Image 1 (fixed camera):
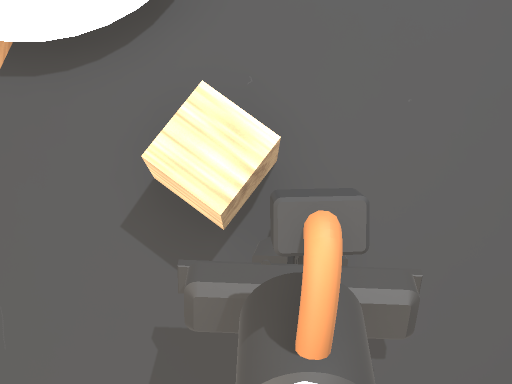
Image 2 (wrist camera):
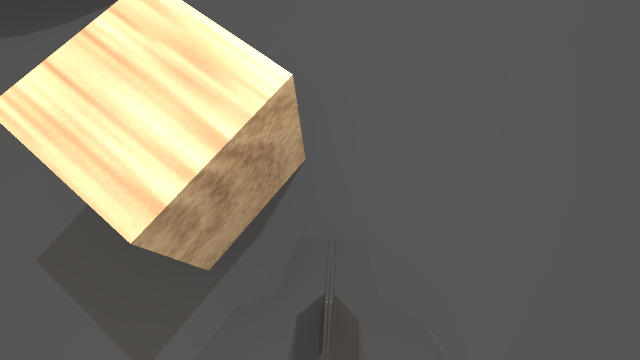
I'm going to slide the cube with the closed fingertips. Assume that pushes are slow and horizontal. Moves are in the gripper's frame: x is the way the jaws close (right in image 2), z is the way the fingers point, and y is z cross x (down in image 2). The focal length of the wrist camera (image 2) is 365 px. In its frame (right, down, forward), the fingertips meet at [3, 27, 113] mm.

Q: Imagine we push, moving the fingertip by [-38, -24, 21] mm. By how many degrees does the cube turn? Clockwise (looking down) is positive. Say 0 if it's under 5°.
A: -9

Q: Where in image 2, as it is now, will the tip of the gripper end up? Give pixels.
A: [225, 163]
